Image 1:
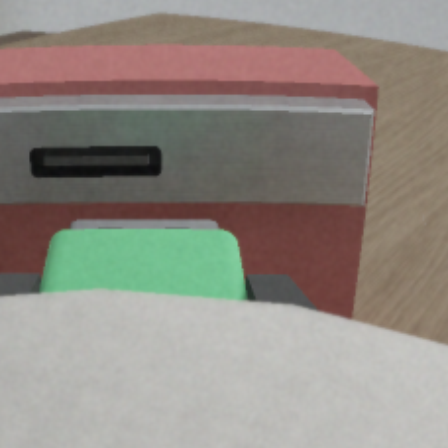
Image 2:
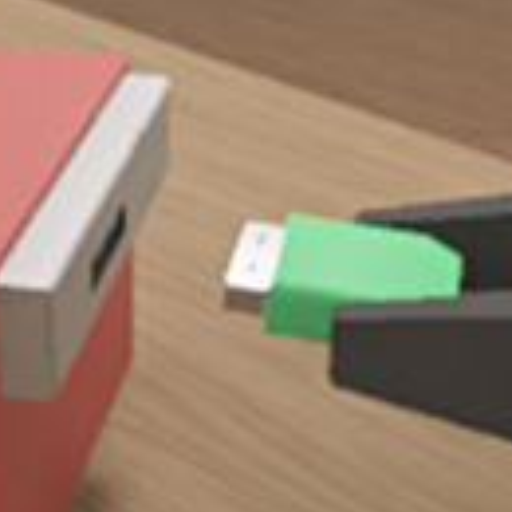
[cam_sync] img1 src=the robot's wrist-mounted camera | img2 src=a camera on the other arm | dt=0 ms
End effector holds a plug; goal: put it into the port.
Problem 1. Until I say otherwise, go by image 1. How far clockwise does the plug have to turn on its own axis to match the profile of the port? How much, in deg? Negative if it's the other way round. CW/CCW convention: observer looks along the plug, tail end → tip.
0
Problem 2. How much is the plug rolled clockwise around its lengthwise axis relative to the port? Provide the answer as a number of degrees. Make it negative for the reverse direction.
0
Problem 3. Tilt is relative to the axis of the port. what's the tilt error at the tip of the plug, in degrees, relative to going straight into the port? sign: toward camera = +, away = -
+5°
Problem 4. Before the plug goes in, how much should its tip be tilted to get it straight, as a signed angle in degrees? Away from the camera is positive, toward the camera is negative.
+5°
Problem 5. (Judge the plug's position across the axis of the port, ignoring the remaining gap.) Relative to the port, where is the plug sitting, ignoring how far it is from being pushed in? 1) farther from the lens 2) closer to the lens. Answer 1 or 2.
1
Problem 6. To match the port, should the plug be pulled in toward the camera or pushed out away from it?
Pulled in
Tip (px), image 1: (144, 234)
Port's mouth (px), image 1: (95, 161)
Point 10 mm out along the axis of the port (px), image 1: (90, 180)
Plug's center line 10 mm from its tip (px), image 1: (143, 267)
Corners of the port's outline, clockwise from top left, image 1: (28, 147), (161, 145), (161, 176), (31, 178)
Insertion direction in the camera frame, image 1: [0.01, -0.51, 0.86]
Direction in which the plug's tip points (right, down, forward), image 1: [0.00, -0.59, 0.81]
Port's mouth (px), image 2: (108, 247)
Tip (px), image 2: (235, 264)
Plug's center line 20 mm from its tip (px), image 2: (352, 285)
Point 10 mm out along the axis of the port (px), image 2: (168, 252)
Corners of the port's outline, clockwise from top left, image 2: (124, 200), (125, 231), (91, 297), (90, 264)
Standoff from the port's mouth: 19.7 mm
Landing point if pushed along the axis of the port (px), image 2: (122, 254)
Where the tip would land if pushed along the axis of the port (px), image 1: (146, 192)
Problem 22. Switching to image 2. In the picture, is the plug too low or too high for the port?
It's too low in the picture.
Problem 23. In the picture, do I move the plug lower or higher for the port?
Move it higher in the picture.
